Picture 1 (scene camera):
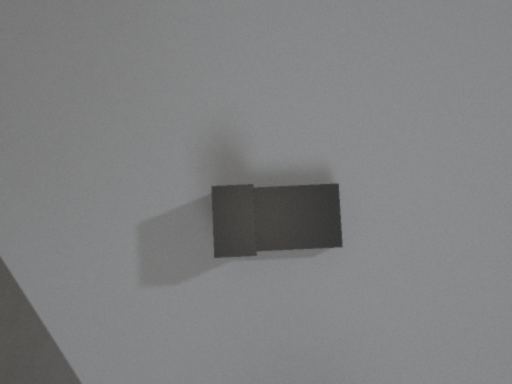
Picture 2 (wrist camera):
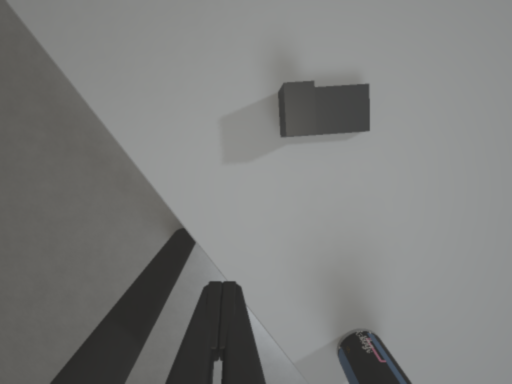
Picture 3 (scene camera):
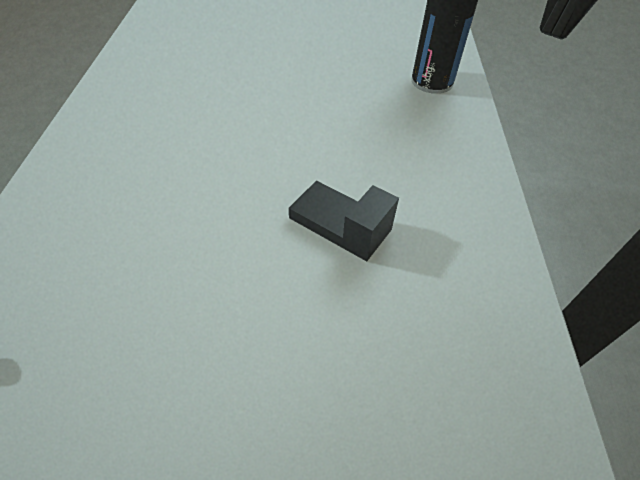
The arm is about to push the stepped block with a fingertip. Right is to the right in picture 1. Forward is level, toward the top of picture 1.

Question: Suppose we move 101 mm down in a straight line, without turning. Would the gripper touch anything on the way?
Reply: No.
